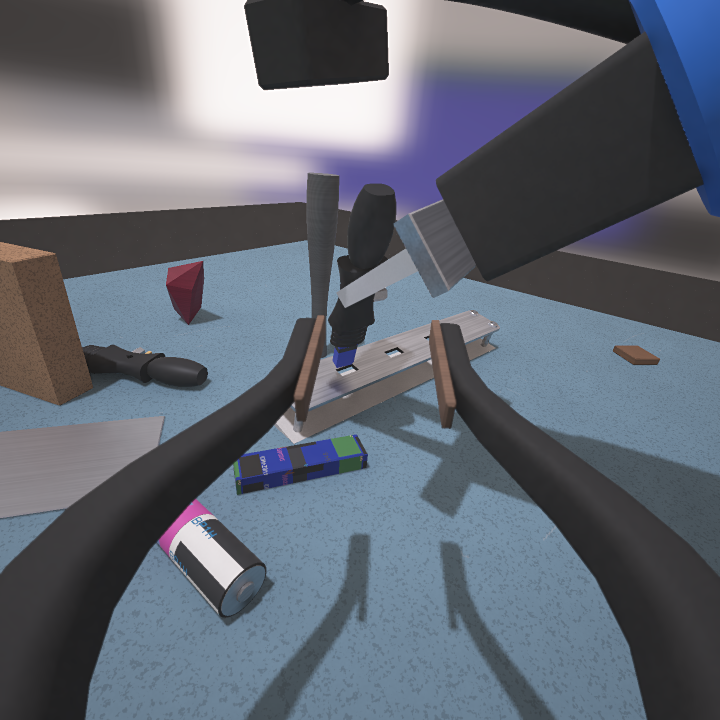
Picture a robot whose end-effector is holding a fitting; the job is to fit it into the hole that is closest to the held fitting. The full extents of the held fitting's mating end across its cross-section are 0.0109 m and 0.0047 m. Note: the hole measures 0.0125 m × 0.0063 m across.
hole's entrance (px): [347, 369]
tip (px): [342, 363]
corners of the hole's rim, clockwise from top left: [335, 369], [351, 363], [358, 369], [342, 375]
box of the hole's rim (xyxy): [335, 363, 358, 375]
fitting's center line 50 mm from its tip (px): [357, 291]
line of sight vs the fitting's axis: 43°
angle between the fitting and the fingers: 38°
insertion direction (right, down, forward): [-0.19, 0.80, 0.57]
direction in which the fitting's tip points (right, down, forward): [-0.17, 0.67, 0.72]
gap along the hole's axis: 6.7 mm
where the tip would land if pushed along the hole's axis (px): [340, 373]
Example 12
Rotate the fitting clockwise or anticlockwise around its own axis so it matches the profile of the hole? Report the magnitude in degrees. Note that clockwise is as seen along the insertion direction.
anticlockwise, 12°
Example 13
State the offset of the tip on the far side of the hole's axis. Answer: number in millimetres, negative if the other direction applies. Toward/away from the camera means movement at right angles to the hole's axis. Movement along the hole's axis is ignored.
-4.7
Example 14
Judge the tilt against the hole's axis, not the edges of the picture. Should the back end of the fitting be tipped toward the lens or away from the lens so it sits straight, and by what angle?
Away from the lens, 11°
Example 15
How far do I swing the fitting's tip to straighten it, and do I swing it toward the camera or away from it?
11°, toward the camera
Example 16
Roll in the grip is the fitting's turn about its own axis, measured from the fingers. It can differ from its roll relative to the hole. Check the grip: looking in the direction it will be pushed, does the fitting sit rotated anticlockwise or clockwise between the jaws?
It sits rotated clockwise between the jaws.
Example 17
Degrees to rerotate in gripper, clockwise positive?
-29°
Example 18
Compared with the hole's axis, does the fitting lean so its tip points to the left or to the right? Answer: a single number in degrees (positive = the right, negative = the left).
0
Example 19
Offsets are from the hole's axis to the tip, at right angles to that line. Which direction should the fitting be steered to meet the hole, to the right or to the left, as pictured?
It should be steered to the right.
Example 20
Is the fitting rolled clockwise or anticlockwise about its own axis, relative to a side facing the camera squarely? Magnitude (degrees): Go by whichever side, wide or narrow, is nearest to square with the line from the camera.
anticlockwise, 34°
